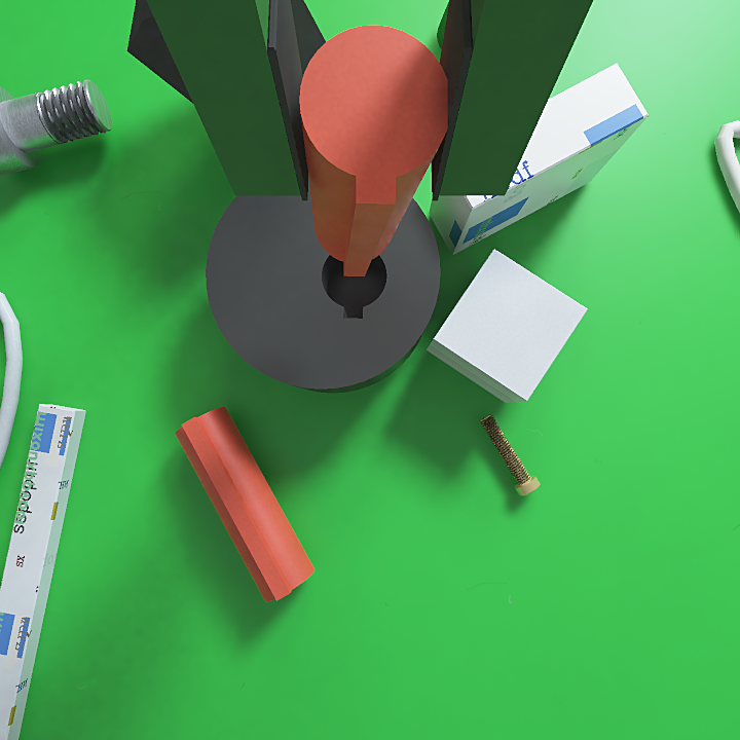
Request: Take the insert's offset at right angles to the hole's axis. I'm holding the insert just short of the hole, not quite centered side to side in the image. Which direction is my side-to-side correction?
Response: Leftward.

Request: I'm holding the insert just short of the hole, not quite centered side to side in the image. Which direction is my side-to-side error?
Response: Rightward.

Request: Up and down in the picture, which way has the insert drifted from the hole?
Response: Up

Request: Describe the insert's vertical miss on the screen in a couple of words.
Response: Too far up

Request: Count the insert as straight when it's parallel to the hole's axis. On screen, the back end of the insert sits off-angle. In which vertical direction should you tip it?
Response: Up

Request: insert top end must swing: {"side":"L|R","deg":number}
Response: {"side":"L","deg":6}

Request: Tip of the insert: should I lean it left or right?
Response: Right.
